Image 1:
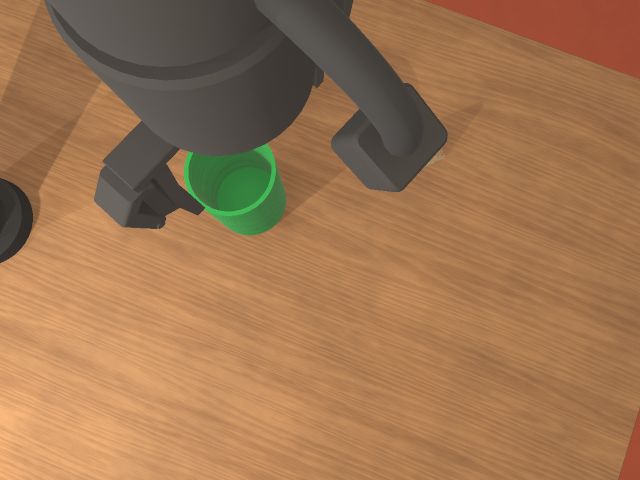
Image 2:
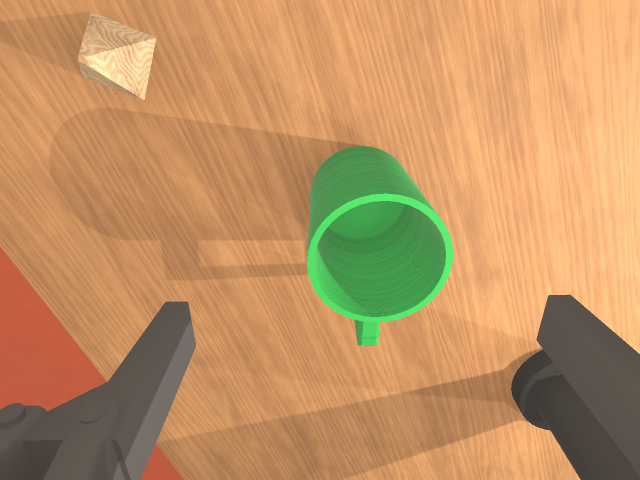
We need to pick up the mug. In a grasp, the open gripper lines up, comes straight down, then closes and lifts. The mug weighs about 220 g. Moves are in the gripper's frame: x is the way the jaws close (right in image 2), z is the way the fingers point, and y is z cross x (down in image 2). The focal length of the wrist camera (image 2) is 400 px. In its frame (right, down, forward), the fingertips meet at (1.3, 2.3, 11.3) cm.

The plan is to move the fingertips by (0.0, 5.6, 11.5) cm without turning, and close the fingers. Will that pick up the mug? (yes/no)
yes

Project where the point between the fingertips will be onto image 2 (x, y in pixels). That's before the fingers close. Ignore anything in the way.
(341, 281)
